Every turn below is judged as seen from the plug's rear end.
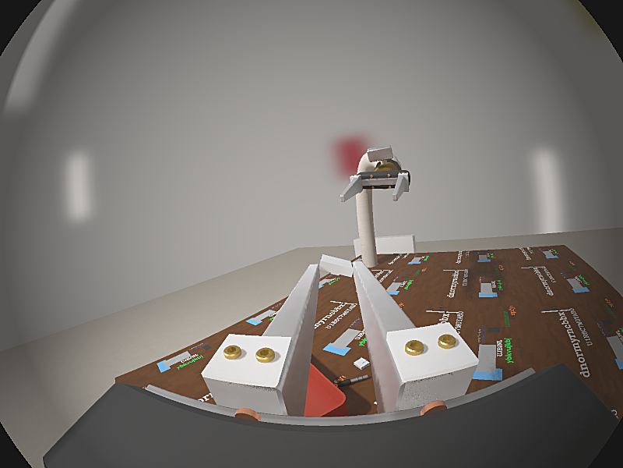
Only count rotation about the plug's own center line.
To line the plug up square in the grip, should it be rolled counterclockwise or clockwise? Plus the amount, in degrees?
17.9 degrees counterclockwise
